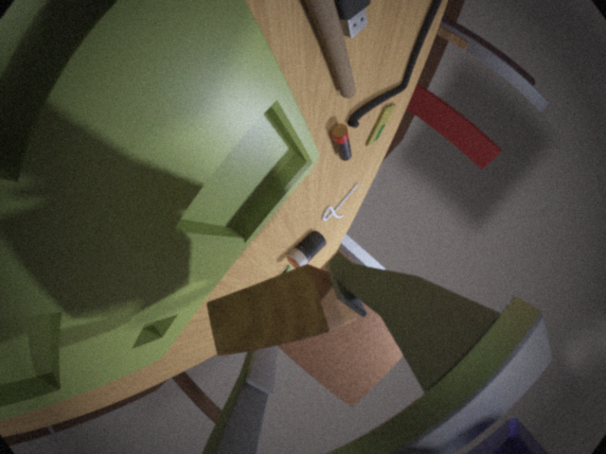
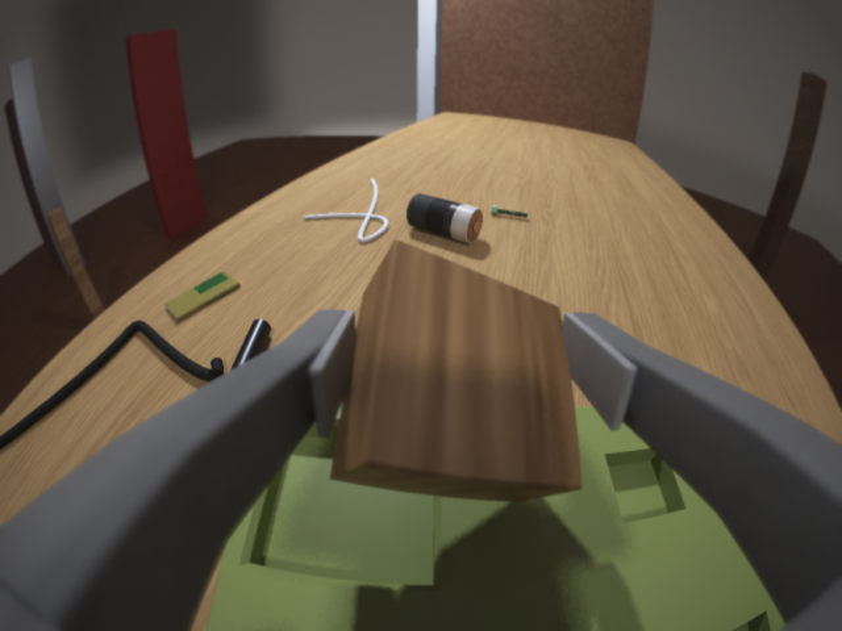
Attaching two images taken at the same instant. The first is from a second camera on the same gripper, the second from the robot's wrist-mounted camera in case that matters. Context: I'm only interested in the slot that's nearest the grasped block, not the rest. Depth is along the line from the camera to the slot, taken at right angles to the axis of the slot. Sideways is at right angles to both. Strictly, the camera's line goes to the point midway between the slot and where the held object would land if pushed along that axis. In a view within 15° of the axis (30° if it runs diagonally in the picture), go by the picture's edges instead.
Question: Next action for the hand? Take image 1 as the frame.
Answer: Swing the grasped block's back end 29° toward the top of the picture and 10° to the far side, pivoting on its leading end. Shift the grasped block 23 mm toward the top of the picture and 18 mm to the near side. Then slide it straight in.
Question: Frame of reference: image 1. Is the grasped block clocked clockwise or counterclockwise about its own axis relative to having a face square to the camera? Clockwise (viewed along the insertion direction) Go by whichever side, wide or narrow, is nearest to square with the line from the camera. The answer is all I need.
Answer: Counterclockwise
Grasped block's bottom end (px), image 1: [281, 289]
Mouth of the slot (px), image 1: [254, 190]
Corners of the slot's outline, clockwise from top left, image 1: [274, 107], [309, 164], [245, 240], [174, 235]
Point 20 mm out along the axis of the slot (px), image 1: [288, 221]
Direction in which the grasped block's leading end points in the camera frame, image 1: [-0.28, -0.86, 0.42]
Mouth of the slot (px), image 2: [346, 494]
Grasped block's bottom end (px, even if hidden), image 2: [438, 400]
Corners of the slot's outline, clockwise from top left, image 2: [285, 418], [434, 427], [434, 584], [246, 561]
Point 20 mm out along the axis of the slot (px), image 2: [335, 464]
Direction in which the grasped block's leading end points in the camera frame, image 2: [-0.44, 0.50, 0.75]
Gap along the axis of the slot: 34 mm
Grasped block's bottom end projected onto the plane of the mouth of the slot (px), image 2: [433, 465]
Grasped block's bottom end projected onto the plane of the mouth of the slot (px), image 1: [231, 238]
